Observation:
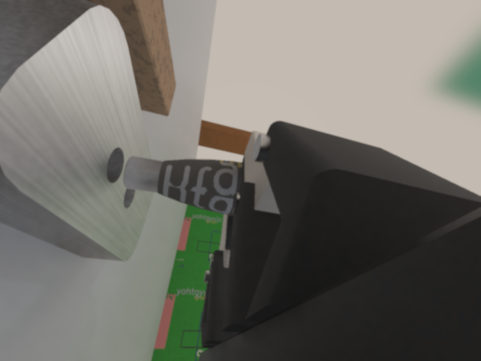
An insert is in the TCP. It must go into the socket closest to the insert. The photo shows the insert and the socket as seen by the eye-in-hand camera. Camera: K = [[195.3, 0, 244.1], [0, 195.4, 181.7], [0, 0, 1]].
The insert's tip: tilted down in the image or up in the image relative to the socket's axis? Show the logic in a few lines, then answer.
Tip at (129, 172)
30 mm back along its center line: (226, 187)
If it were straight, that would be at (226, 189)
The difference has a component of 2.4 px up in the image
At about 2.97 px/mm, that's 2.4 / 2.97 = 0.8 mm
Its back end leans asin(0.8 / 30) = 2° that way, so its tip points down in the image
Answer: Down
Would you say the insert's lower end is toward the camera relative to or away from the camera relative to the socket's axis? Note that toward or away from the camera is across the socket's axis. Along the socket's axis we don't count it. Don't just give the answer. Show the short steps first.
Tip at (129, 172), socket at (116, 165)
Gap along the axis ≈ 3.2 mm
Pushed straight in, it lands at (117, 170)
Its miss has a component of 2.7 px away from the camera
Scale that way ≈ 1.48 px/mm
Offset = 2.7 / 1.48 = 1.8 mm
Answer: Away
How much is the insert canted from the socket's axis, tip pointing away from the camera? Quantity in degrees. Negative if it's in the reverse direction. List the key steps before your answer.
If it were straight, the insert would be seen about 71° from end-on
It's seen about 74° from end-on
Its back end leans 74 - 71 = 3° away from the camera, so its tip points toward the camera
Answer: -3
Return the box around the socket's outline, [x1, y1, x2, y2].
[106, 147, 124, 183]
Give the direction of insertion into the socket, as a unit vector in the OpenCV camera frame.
[-0.96, -0.18, -0.21]
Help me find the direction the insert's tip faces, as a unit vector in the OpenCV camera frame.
[-0.96, -0.16, -0.25]
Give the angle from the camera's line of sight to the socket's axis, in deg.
68°
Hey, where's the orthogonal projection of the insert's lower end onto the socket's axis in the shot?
(128, 167)
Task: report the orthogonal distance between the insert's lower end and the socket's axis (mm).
2.2 mm
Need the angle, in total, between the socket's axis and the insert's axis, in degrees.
3°
